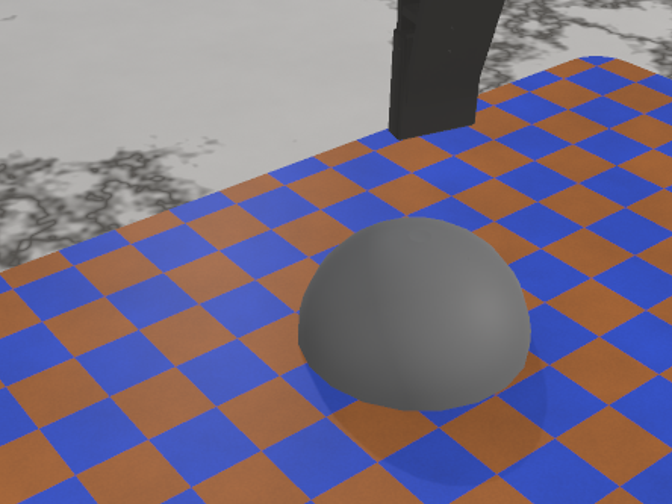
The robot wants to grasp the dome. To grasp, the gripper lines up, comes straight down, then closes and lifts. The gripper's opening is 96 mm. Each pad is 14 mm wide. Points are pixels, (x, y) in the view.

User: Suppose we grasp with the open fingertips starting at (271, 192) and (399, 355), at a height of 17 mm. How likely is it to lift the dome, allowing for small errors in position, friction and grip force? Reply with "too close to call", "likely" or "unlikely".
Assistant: unlikely
